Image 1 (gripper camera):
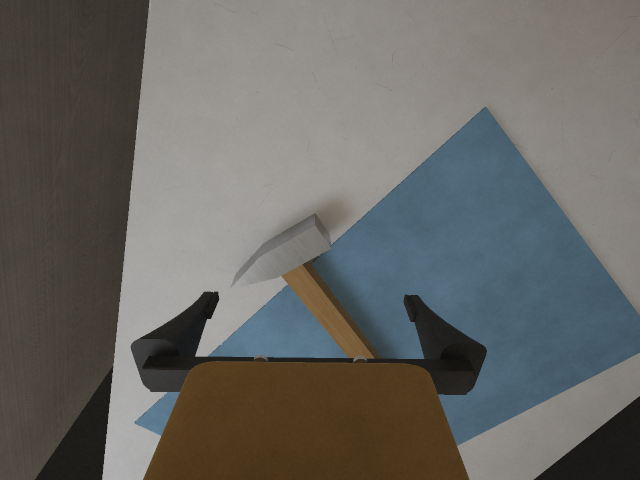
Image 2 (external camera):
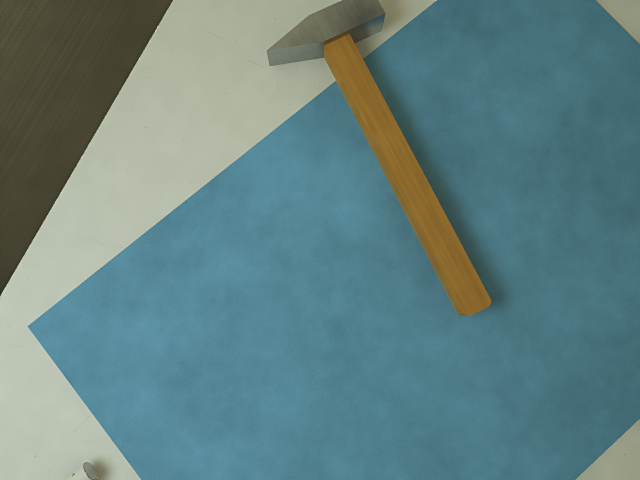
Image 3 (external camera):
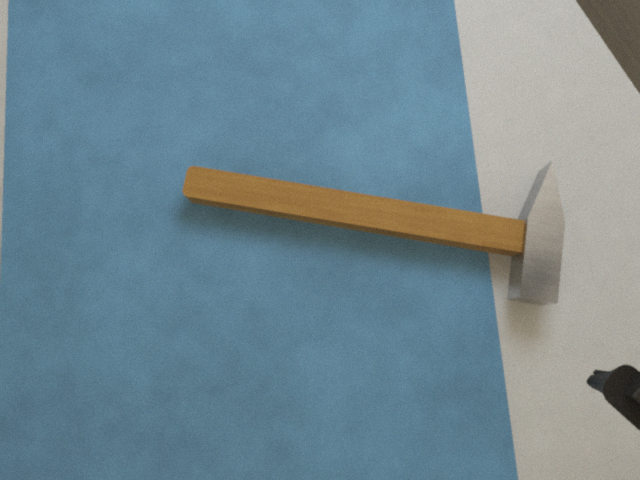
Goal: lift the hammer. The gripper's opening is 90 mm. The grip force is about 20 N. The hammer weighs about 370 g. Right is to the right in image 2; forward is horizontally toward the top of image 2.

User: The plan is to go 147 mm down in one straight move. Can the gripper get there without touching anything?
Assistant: No
